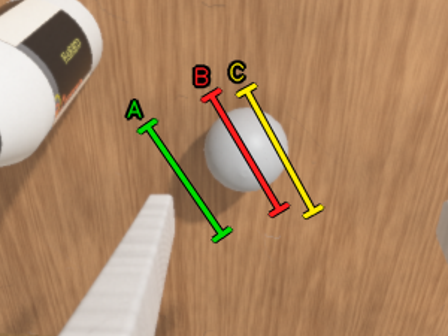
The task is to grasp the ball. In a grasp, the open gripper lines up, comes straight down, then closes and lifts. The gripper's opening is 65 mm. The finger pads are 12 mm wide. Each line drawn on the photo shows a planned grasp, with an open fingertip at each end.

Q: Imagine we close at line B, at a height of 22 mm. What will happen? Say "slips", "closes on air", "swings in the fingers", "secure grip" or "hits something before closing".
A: secure grip
